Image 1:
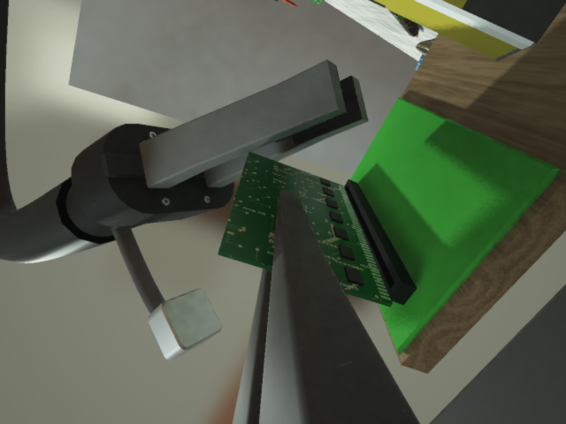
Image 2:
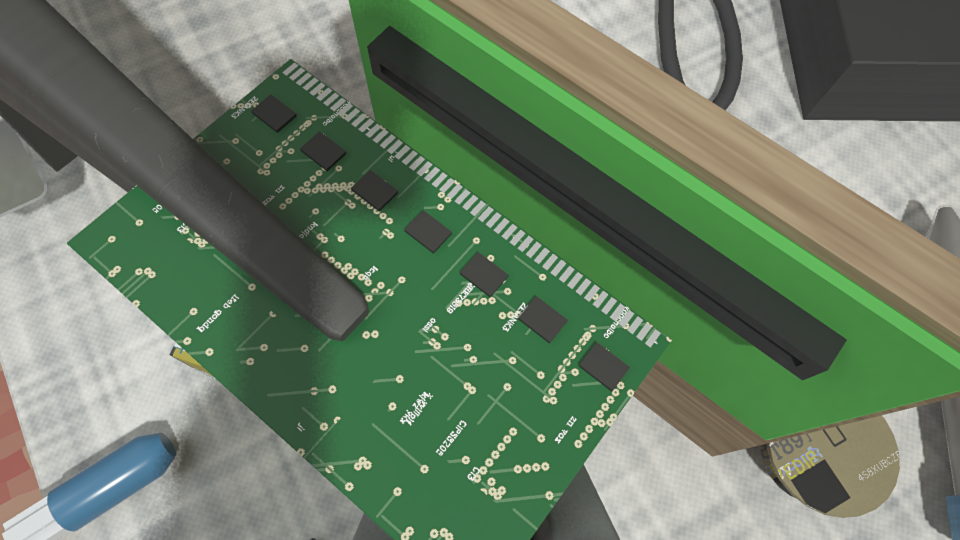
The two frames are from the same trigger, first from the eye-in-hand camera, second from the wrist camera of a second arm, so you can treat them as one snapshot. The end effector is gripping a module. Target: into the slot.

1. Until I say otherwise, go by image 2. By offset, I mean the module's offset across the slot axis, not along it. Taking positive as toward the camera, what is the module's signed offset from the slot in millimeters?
-8.7 mm

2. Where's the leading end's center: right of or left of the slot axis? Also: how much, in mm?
left, 17.5 mm

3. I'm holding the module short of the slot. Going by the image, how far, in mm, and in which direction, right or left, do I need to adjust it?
17.5 mm, right

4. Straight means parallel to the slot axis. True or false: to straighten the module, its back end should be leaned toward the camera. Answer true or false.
false

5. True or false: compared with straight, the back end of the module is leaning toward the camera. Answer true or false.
true
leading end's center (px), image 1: (360, 228)
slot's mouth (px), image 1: (363, 223)
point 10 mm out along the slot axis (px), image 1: (346, 216)
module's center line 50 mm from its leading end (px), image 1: (256, 193)
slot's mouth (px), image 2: (572, 204)
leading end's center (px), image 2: (467, 190)
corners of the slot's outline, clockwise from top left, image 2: (383, 66), (798, 359), (789, 362), (385, 75)
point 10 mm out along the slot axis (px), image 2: (541, 240)
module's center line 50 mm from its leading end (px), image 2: (290, 375)
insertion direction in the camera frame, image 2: [0.63, -0.72, 0.28]
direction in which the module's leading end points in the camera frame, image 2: [0.63, -0.70, 0.34]
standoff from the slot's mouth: 9.0 mm
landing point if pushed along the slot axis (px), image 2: (494, 160)
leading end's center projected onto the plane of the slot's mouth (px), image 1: (377, 235)
